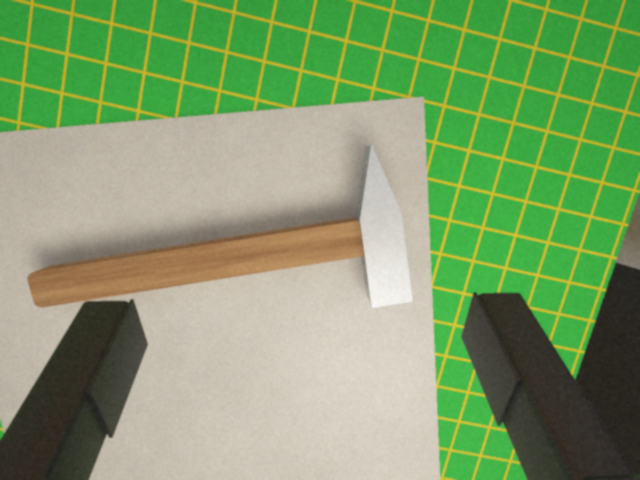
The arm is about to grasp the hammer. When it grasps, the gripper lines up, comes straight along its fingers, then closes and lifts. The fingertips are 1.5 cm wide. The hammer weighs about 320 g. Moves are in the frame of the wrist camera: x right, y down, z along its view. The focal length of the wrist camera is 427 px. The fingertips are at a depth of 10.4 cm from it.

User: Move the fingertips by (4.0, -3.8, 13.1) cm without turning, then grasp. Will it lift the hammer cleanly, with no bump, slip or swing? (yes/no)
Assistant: yes

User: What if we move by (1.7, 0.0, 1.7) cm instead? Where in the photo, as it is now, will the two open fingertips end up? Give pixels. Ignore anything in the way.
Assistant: (226, 310) and (505, 304)

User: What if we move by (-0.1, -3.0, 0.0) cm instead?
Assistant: (135, 197) and (460, 193)

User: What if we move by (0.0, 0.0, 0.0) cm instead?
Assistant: (141, 322) and (466, 315)

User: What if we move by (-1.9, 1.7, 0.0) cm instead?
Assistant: (63, 393) and (389, 384)

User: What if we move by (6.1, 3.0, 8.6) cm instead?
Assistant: (361, 351) and (537, 347)
